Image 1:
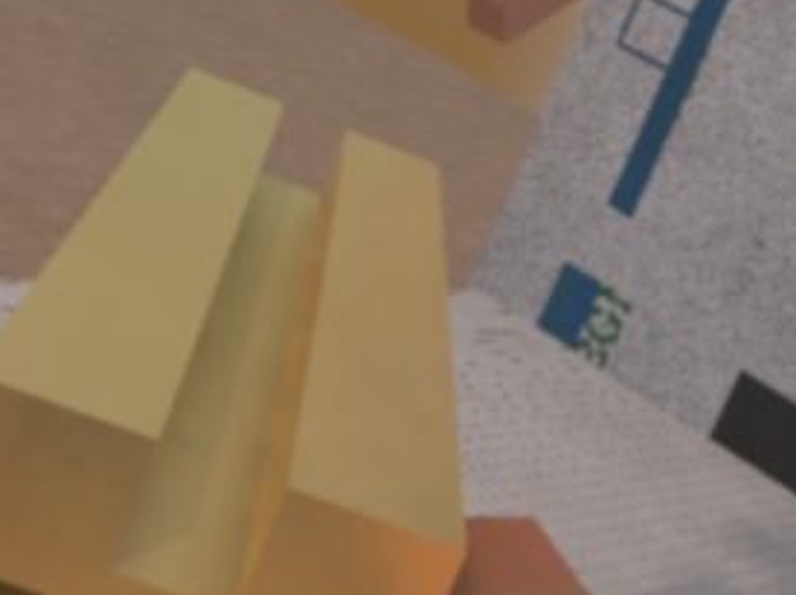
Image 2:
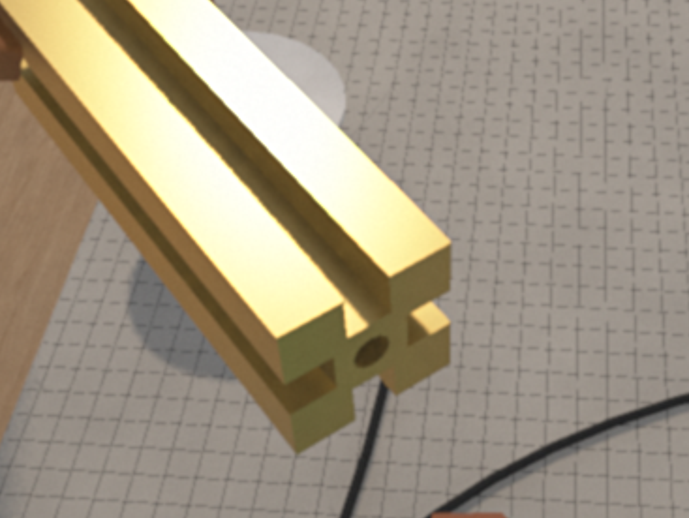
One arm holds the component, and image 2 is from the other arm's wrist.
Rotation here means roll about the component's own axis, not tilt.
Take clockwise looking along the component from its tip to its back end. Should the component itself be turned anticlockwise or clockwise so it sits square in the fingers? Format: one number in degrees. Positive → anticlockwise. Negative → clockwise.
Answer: -24
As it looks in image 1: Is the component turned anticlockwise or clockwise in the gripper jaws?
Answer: clockwise
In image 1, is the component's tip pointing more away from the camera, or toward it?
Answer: away
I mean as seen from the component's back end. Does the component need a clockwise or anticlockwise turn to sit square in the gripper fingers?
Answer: anticlockwise
